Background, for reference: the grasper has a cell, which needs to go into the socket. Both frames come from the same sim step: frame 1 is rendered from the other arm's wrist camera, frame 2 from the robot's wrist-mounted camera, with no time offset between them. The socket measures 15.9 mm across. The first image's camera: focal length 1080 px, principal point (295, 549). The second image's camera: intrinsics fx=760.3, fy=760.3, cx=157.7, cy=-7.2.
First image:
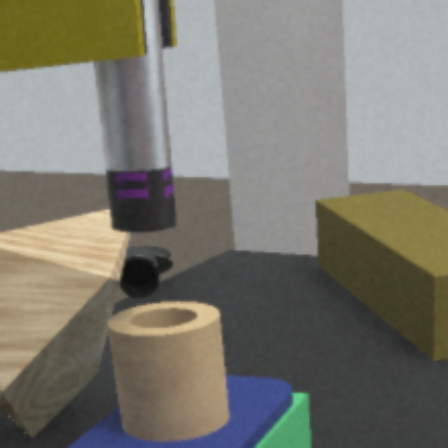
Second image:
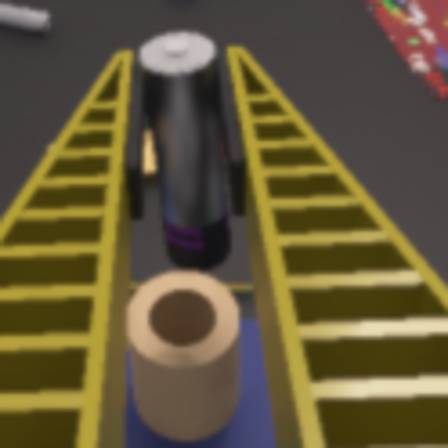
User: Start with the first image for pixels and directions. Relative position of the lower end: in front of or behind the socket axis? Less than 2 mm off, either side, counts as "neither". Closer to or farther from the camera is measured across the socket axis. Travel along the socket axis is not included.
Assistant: In front
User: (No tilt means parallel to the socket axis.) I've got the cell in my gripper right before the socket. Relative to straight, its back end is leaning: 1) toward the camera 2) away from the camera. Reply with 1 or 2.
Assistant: 2
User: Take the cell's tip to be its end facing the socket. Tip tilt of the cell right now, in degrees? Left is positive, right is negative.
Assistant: +2°
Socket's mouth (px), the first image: (163, 317)
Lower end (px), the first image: (144, 227)
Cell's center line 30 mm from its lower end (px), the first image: (130, 79)
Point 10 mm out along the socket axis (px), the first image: (158, 275)
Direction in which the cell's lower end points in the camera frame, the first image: [0.04, 0.90, 0.44]
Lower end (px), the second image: (198, 247)
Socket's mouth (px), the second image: (182, 316)
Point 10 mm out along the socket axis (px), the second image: (180, 285)
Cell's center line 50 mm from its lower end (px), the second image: (176, 51)
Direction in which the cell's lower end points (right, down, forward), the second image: [0.11, 0.89, 0.45]
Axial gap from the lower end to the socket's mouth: 21.7 mm
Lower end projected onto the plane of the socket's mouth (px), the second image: (201, 317)
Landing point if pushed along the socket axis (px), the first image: (156, 323)
